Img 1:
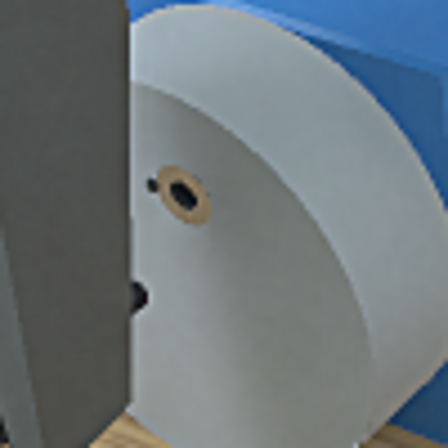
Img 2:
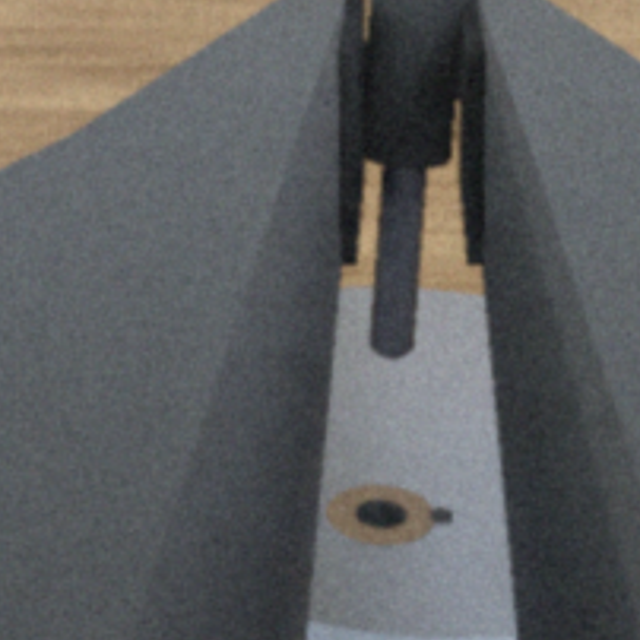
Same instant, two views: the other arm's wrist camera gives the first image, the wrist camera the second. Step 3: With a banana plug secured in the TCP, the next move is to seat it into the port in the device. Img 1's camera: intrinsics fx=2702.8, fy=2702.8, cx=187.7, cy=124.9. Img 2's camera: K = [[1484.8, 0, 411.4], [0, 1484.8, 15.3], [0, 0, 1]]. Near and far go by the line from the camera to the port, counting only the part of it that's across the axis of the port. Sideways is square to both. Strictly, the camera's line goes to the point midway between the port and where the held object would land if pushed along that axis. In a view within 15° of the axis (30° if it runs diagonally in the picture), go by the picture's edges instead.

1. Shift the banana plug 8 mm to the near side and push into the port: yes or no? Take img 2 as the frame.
Yes. It's already straight, so go ahead.
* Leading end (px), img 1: (139, 290)
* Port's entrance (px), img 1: (183, 195)
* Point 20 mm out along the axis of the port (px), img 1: (82, 277)
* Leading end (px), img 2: (391, 351)
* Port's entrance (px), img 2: (381, 514)
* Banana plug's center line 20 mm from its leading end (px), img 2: (407, 132)
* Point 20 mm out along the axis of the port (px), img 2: (398, 290)
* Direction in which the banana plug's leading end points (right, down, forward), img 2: [-0.07, 0.97, 0.22]
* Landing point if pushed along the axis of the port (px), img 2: (382, 463)
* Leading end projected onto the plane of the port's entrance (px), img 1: (191, 246)
